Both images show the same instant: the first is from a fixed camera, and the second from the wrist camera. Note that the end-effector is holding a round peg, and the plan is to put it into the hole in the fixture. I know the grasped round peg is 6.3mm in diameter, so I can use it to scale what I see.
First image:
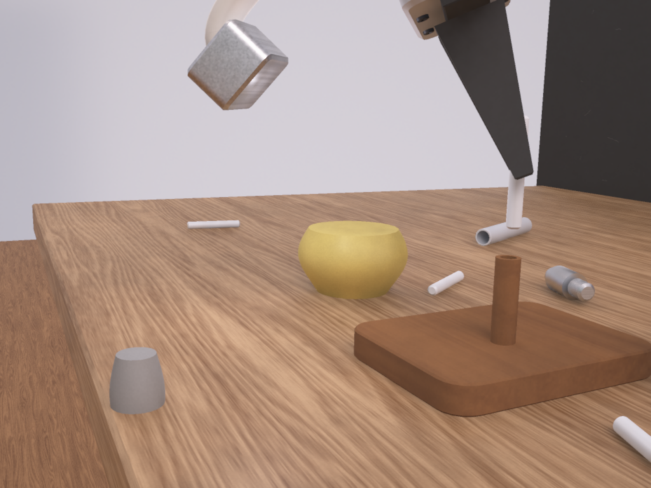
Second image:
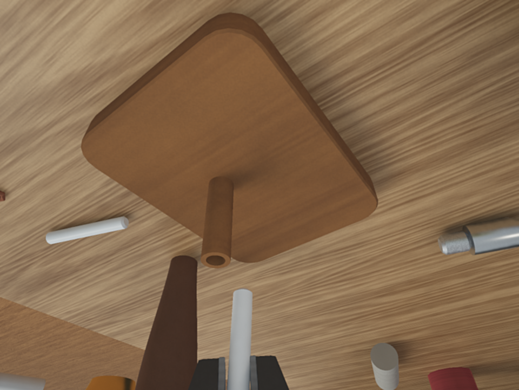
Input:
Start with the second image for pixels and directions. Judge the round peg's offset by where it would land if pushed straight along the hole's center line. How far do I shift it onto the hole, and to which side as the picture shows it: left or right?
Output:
10 mm to the left

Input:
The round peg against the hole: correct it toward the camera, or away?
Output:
toward the camera

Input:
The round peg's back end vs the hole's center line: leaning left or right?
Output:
left

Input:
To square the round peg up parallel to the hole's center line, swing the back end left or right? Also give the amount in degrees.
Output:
2° right
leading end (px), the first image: (513, 228)
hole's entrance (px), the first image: (508, 257)
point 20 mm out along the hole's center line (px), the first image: (511, 208)
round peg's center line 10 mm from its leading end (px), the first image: (514, 204)
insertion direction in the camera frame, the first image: [-0.02, 0.98, 0.19]
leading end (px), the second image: (243, 290)
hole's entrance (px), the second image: (215, 260)
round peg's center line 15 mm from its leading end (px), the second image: (240, 337)
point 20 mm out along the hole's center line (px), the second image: (211, 317)
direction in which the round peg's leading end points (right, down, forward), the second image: [0.02, -0.74, 0.67]
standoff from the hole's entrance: 10 mm
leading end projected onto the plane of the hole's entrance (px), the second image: (243, 263)
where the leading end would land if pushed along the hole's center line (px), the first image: (511, 253)
